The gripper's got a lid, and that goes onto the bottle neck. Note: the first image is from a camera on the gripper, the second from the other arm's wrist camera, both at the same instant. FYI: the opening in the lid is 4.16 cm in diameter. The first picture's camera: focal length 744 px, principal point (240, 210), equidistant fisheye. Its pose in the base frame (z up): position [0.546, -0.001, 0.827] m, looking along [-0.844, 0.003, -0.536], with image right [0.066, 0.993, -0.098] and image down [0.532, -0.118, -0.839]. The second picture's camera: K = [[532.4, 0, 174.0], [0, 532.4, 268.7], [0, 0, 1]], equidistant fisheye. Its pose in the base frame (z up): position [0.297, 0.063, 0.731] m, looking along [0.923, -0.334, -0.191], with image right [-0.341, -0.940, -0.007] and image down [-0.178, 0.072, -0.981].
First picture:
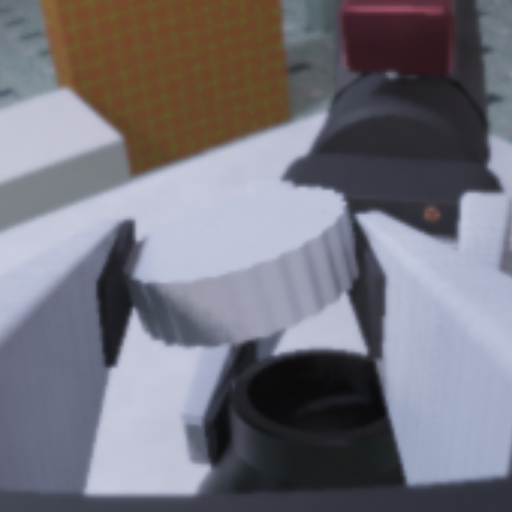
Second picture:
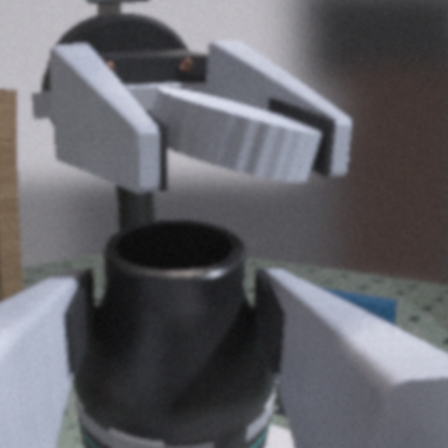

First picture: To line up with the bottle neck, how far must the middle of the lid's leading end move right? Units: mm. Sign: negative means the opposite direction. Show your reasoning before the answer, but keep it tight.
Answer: Leading end at (249, 289), bottle neck at (323, 389)
Gap along the axis ≈ 24.7 mm
Pushed straight on, it lands at (251, 394)
Its miss has a component of 71.3 px left
Scale that way ≈ 4.66 px/mm
Offset = 71.3 / 4.66 = 15.3 mm
So: 15.3
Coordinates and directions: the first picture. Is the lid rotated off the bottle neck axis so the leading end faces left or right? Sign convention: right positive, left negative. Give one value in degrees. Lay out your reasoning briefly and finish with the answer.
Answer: Leading end at (249, 289)
10 mm back along its center line: (235, 244)
If it were straight, that would be at (248, 242)
The difference has a component of 12.8 px left
At about 5.1 px/mm, that's 12.8 / 5.1 = 2.5 mm
Its rear end leans asin(2.5 / 10) = 14° that way, so its leading end points right
So: 14
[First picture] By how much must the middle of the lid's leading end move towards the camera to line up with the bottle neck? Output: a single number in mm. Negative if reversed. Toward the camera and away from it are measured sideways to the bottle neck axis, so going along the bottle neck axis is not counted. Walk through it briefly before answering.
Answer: The first picture: leading end at (249, 289), bottle neck at (323, 389)
The second picture: leading end at (226, 154), bottle neck at (174, 244)
Let g be the gap along the axis, d the offset away from the first picture's camera, and s the offset to the right in the first picture
s ≈ -15.3 mm
In the first picture it looks 19.6 mm out along the axis: 0.86 g + 0.51 d + 0.03 s = 19.6
In the second picture it looks 24.9 mm out along the axis: 0.91 g - 0.4 d - 0.1 s = 24.9
Solving: g = 24.7 mm, d = -2.3 mm
So: -2.3
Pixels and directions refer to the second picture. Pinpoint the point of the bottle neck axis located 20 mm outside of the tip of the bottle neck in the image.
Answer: (174, 176)
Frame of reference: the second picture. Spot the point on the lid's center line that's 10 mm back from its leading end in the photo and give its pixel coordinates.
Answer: (236, 119)
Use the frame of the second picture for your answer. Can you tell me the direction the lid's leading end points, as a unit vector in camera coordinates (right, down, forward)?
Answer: [-0.24, 0.89, 0.38]
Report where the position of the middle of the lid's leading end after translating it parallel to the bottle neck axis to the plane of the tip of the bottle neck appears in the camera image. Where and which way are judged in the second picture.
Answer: (223, 236)
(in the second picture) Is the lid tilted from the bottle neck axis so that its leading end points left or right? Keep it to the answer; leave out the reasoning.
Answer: Left
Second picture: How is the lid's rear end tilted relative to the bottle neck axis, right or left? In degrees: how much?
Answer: Right, 14°
